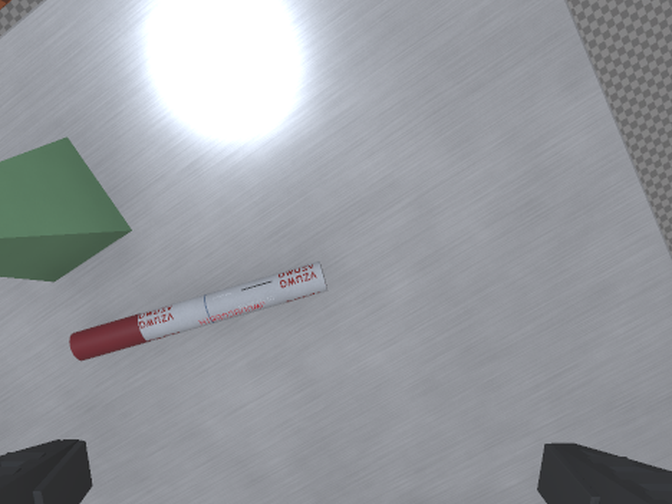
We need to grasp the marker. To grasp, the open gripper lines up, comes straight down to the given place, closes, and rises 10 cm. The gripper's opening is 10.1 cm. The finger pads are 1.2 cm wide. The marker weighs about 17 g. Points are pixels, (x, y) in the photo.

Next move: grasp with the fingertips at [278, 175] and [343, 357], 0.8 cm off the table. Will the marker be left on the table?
No.
